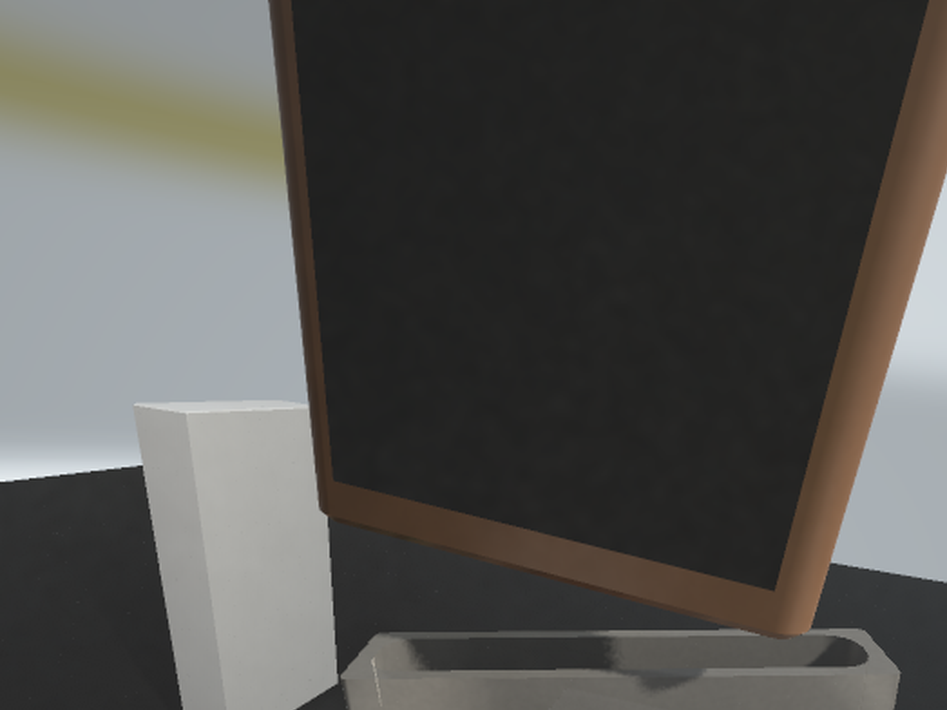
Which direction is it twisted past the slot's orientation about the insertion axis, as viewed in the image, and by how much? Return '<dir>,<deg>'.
clockwise,19.3
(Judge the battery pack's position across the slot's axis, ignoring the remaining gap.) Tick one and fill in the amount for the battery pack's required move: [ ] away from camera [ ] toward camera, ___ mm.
Away from camera, 1.0 mm
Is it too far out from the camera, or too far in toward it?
Too far in toward the camera, 1.0 mm.
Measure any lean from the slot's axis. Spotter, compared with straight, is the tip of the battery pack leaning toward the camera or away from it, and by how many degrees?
Away from the camera, 6.1°
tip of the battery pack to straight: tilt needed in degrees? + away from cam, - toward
-6.1°
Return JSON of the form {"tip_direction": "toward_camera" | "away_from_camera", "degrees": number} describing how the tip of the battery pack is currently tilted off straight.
{"tip_direction": "away_from_camera", "degrees": 6.1}
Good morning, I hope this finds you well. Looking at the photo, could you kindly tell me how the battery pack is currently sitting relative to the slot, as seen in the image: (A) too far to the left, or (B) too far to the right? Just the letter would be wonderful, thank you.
A
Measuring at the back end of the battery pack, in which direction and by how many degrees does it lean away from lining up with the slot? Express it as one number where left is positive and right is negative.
-7.2°
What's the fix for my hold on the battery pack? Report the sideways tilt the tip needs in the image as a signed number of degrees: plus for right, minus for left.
7.2°
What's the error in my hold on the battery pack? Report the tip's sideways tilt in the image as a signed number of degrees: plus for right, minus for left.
-7.2°
